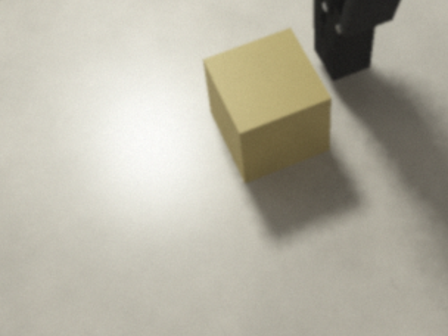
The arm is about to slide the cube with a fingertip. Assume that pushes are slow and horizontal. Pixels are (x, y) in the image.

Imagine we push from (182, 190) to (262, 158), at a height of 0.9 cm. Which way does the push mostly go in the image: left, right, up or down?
right

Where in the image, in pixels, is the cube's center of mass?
(267, 105)

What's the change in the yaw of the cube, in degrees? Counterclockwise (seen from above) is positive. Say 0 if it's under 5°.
13
